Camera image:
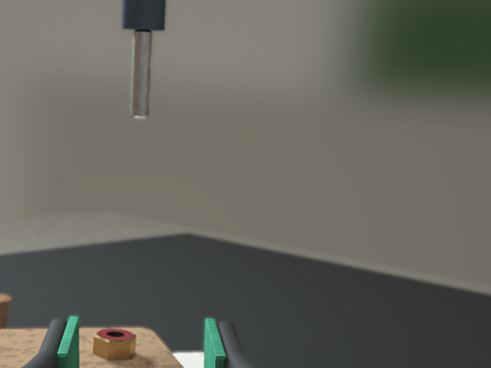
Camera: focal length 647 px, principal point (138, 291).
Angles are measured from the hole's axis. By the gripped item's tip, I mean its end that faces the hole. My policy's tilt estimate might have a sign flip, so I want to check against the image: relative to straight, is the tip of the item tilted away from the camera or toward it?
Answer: The tip is tilted away from the camera.
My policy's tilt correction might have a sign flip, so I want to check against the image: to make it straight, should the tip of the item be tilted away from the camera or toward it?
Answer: The tip should be tilted toward the camera.
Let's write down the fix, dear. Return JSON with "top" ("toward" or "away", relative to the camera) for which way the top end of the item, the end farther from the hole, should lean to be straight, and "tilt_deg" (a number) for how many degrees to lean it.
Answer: {"top": "away", "tilt_deg": 4}
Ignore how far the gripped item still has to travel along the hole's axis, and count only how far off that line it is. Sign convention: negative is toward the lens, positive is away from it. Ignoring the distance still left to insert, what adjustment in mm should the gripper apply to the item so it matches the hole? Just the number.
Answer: 6.6
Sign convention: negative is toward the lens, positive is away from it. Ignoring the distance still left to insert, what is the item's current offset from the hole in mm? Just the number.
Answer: -6.6
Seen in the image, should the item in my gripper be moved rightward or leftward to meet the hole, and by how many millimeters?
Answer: Leftward, 2.3 mm
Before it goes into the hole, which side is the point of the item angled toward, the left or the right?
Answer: It's angled toward the right.
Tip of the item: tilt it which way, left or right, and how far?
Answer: 2° to the left
